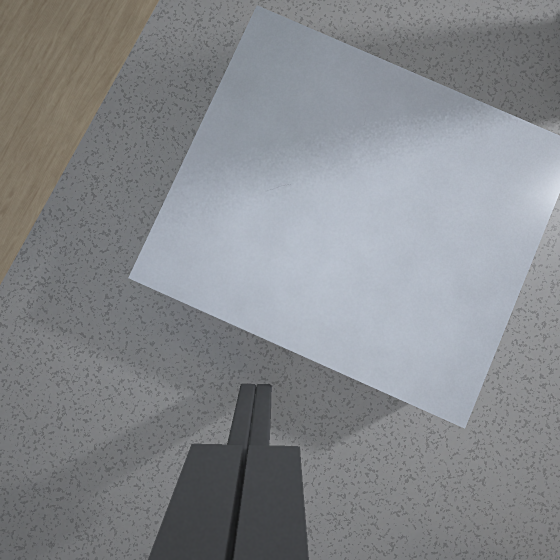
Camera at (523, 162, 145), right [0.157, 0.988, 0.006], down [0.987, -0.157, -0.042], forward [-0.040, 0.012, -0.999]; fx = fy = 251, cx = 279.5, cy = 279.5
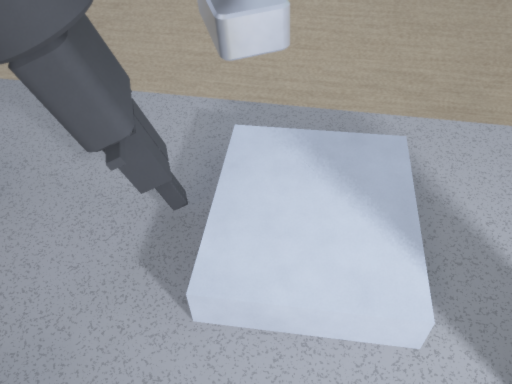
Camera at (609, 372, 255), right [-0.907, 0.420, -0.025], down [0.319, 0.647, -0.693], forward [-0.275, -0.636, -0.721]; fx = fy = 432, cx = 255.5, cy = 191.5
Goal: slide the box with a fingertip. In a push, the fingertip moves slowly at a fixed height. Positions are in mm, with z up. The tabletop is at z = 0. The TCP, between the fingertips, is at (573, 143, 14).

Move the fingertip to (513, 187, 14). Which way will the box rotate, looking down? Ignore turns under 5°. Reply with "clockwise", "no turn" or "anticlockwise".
no turn

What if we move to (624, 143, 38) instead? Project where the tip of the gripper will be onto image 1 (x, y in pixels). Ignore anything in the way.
(270, 544)
